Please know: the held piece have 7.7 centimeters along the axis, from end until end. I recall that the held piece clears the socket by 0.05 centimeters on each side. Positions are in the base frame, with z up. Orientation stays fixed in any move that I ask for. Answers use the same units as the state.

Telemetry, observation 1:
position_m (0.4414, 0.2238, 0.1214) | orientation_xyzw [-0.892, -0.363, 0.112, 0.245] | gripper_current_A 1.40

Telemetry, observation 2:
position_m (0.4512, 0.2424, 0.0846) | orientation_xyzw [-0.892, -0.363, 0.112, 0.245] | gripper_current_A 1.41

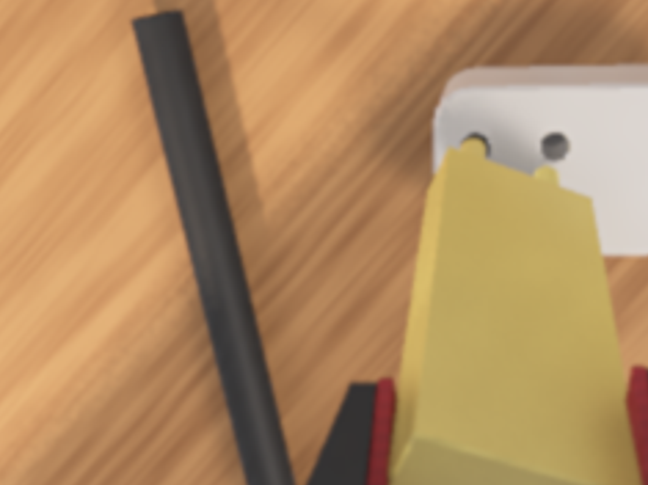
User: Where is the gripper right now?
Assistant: (0.4512, 0.2424, 0.0846)
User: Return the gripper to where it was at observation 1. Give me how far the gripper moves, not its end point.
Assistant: (-0.0098, -0.0186, 0.0368)
